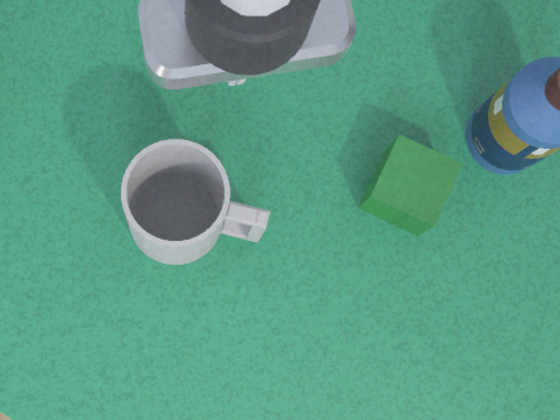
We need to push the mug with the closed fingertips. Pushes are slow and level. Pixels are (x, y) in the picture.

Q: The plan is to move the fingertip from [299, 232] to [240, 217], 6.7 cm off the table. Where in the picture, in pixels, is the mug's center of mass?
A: [184, 209]

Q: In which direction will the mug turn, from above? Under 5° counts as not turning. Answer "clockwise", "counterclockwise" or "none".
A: none
